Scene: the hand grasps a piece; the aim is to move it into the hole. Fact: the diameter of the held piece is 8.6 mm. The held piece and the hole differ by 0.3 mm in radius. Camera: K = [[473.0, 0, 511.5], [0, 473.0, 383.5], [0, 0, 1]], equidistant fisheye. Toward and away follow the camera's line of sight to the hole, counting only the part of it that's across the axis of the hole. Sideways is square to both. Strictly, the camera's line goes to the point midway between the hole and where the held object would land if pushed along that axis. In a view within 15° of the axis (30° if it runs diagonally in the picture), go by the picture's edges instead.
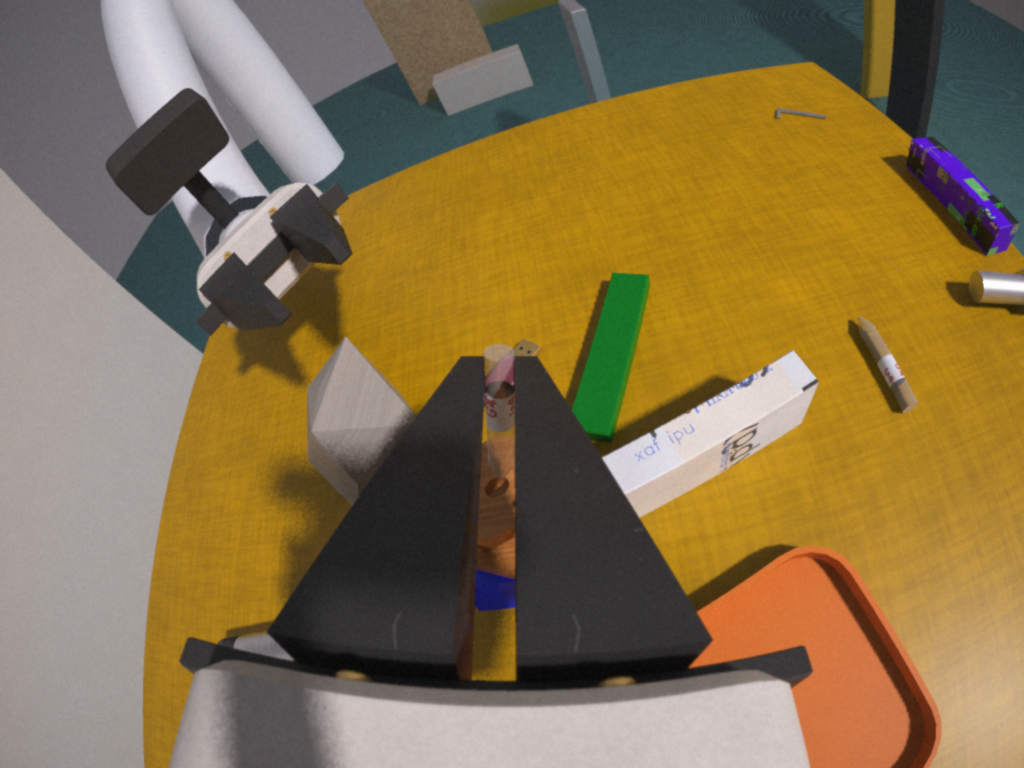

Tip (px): (501,478)
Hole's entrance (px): (496,486)
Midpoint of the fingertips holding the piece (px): (499,369)
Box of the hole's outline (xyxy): [484, 476, 509, 497]
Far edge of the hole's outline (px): (492,478)
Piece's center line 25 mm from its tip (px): (500,424)
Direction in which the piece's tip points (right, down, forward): [0.00, 0.80, 0.60]
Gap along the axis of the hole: 2.6 mm

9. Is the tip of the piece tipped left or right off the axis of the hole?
Left

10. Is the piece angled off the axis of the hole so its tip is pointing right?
No
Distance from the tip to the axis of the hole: 2.9 mm
